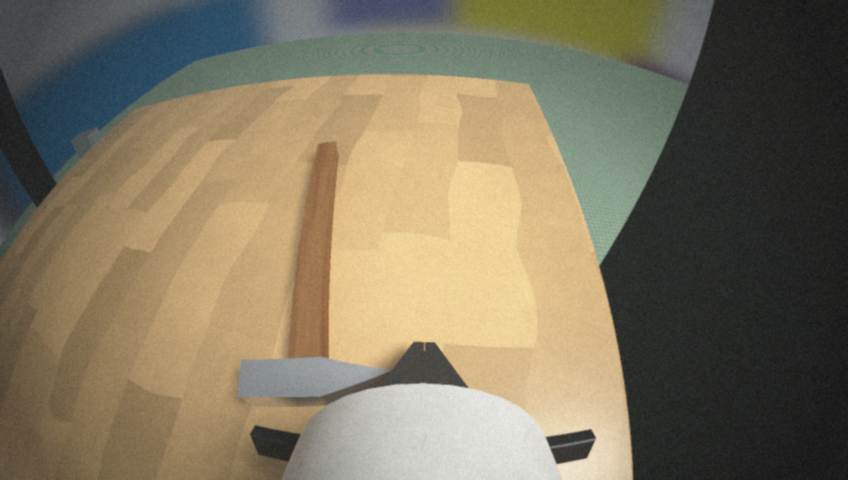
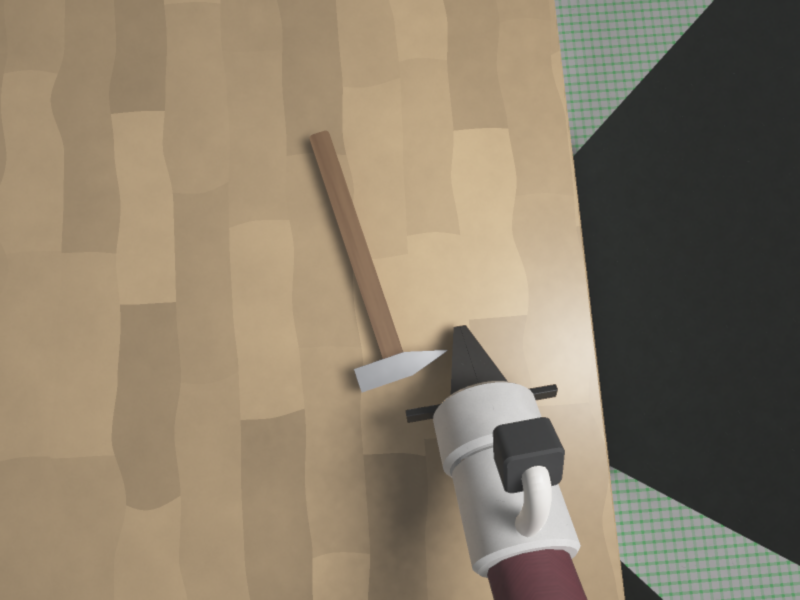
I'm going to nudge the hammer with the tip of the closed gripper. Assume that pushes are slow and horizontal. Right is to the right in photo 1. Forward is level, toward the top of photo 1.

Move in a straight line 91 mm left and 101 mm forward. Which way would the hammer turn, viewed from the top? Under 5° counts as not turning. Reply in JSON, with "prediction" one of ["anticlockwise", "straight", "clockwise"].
{"prediction": "anticlockwise"}
